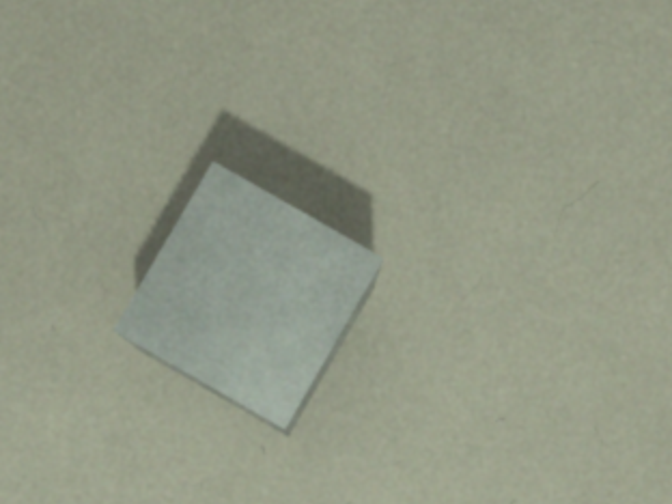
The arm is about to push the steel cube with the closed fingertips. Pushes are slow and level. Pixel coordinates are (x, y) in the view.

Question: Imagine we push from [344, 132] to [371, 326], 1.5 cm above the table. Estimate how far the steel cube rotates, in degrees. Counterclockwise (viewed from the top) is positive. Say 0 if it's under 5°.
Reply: -31

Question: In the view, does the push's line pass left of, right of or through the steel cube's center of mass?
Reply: Right of it

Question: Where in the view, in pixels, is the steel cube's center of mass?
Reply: [253, 308]
